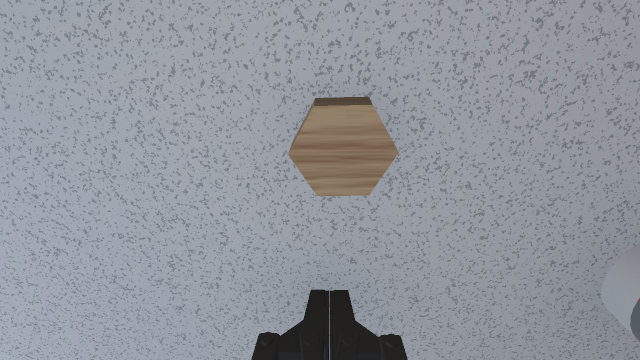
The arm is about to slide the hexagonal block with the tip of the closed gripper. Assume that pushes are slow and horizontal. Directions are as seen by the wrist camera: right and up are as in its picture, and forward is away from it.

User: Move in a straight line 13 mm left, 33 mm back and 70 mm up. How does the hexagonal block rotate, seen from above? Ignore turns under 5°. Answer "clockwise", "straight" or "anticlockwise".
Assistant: clockwise
